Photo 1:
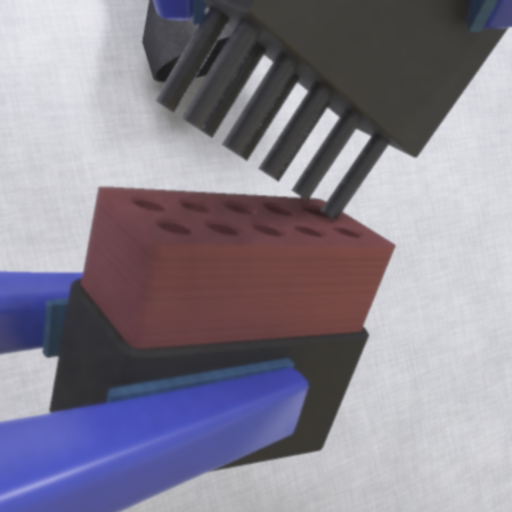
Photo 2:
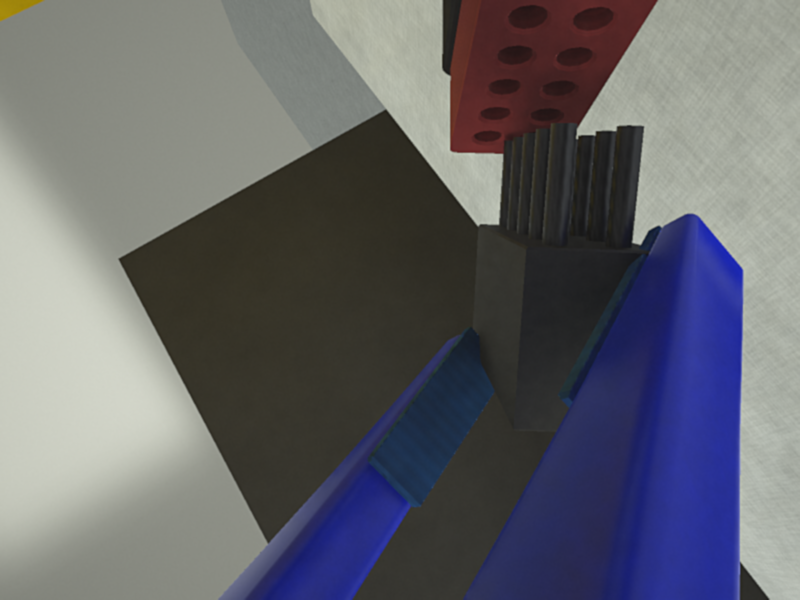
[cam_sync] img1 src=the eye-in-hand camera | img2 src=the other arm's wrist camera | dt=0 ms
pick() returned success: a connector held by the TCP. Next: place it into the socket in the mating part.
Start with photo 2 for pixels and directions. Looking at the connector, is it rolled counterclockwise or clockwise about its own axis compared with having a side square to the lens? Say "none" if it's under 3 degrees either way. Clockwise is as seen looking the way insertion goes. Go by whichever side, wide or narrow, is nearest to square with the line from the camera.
Clockwise

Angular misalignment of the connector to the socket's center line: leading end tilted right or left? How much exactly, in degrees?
6 degrees right

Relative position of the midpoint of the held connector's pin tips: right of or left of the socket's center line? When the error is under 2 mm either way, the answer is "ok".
Right

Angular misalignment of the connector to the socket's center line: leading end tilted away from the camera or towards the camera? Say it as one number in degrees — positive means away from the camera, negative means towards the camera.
-21

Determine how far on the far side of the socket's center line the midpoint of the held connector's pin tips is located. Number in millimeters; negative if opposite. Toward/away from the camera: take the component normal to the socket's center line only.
+2

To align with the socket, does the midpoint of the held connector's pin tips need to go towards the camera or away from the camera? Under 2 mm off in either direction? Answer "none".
none

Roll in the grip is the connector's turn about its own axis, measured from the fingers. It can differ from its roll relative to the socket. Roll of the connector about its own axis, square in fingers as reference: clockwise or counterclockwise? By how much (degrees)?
34 degrees counterclockwise

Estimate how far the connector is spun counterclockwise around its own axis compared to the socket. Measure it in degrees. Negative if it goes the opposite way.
-1
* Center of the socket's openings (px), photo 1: (253, 217)
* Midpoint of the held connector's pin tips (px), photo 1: (252, 164)
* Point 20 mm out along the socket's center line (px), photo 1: (293, 83)
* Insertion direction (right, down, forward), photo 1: [-0.23, 0.85, 0.48]
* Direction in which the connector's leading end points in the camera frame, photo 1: [-0.53, 0.81, 0.25]
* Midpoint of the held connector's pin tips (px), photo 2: (561, 134)
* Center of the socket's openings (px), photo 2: (531, 90)
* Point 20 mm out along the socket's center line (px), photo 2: (534, 220)
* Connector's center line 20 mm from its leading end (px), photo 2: (551, 271)
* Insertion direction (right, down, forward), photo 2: [0.02, -0.98, 0.19]
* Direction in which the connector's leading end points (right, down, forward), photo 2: [0.03, -0.98, -0.19]
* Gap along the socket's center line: 7 mm
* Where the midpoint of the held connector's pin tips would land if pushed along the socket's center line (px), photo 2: (560, 92)
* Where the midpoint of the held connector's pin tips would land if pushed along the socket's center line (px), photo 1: (240, 206)
